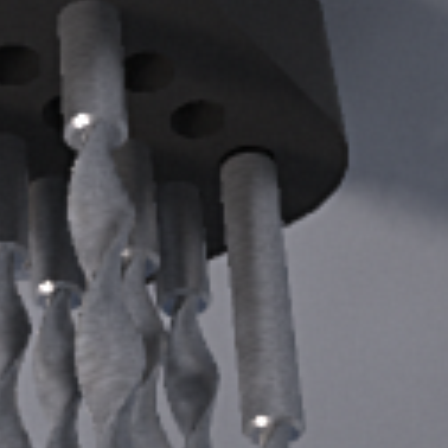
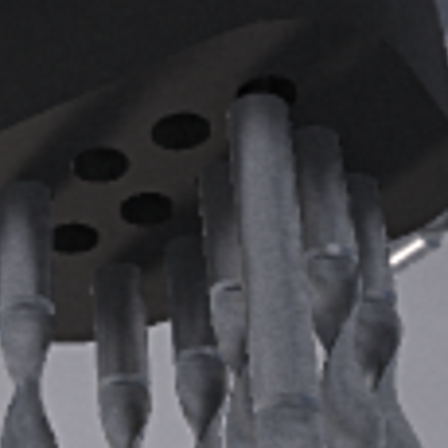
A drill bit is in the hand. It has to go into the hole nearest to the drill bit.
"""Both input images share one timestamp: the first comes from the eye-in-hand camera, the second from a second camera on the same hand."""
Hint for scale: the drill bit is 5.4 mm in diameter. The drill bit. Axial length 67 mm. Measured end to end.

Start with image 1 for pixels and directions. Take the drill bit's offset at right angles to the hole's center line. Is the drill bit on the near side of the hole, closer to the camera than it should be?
Yes
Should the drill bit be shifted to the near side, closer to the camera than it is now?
No
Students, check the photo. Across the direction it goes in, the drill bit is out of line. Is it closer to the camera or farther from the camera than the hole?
Closer
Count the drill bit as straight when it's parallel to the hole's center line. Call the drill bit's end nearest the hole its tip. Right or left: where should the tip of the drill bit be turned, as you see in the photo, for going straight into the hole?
left
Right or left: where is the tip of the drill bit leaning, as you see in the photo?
right
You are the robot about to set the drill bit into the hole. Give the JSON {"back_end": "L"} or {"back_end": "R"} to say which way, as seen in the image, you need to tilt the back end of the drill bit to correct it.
{"back_end": "R"}
